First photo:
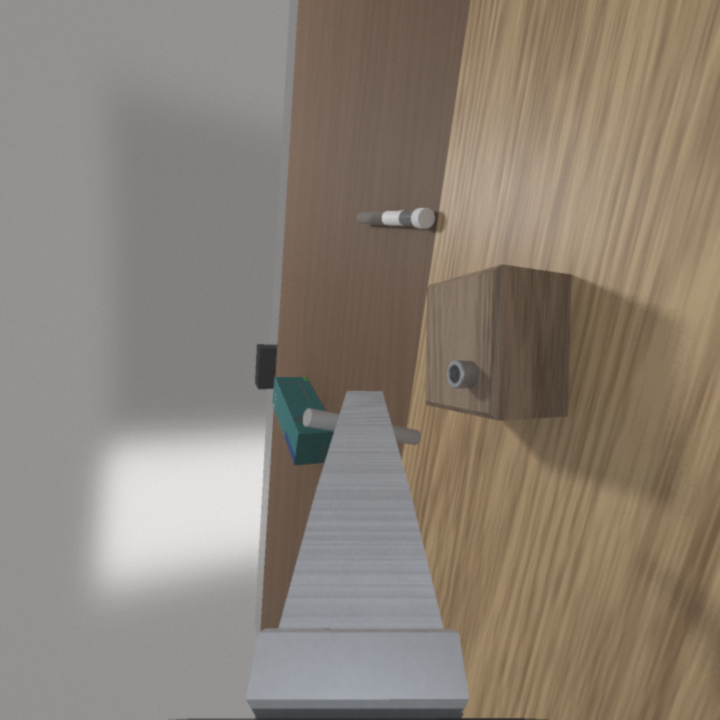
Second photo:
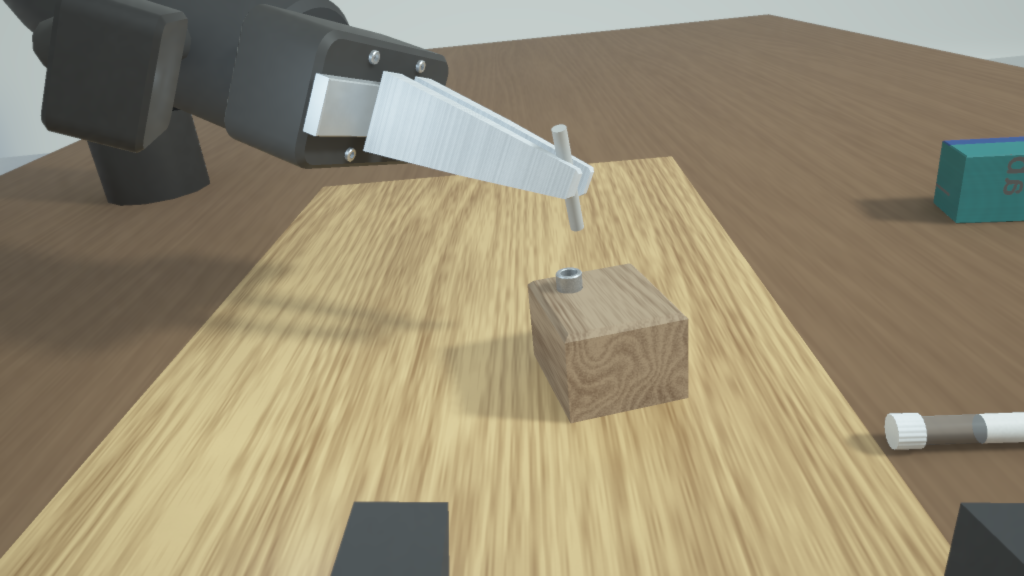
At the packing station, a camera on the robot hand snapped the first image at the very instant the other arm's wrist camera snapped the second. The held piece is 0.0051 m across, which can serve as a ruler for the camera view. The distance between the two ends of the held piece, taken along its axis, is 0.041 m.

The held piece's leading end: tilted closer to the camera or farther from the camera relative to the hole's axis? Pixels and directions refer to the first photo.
Farther

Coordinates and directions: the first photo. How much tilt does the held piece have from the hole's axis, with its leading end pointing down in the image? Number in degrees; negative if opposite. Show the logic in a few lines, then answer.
Leading end at [415, 437]
30 mm back along its center line: [341, 423]
If it were straight, that would be at [331, 443]
The difference has a component of 20.7 px up in the image
At about 3.36 px/mm, that's 20.7 / 3.36 = 6.2 mm
Its back end leans asin(6.2 / 30) = 12° that way, so its leading end points down in the image
So: 12

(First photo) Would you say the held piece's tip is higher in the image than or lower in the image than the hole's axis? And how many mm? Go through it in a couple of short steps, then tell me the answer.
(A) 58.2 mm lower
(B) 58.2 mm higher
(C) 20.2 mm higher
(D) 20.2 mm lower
Leading end at [415, 437], hole at [454, 374]
Gap along the axis ≈ 7.5 mm
Pushed straight in, it lands at [434, 436]
Its miss has a component of 61.0 px down in the image
Scale that way ≈ 3.02 px/mm
Offset = 61.0 / 3.02 = 20.2 mm
So: D

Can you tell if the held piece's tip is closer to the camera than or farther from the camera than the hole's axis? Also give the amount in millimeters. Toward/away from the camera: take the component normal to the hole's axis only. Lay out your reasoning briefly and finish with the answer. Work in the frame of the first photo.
The first photo: leading end at [415, 437], hole at [454, 374]
The second photo: leading end at [577, 227], hole at [568, 272]
Let g be the gap along the axis, d the offset away from the first photo's camera, and s the offset downward in the first photo
s ≈ 20.2 mm
In the first photo it looks 12.8 mm out along the axis: 0.81 g + 0.59 d - 0.06 s = 12.8
In the second photo it looks 4.3 mm across the axis (right is positive): 0.92 d - 0.4 s = 4.3
Solving: g = 7.5 mm, d = 13.5 mm
So: 13.5 mm farther

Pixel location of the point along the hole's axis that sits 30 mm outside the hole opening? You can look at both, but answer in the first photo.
[369, 374]

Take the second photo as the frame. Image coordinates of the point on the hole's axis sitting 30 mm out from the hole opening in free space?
[562, 188]

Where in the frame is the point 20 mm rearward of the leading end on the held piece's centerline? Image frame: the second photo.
[568, 182]

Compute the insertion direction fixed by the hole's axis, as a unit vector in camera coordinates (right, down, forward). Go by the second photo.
[0.09, 0.91, 0.41]

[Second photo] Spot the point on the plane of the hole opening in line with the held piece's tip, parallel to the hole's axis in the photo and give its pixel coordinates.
[578, 246]

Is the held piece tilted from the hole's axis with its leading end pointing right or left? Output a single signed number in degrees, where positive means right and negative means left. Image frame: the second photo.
6

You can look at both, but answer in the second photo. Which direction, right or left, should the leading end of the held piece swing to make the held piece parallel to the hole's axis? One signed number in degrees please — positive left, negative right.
6
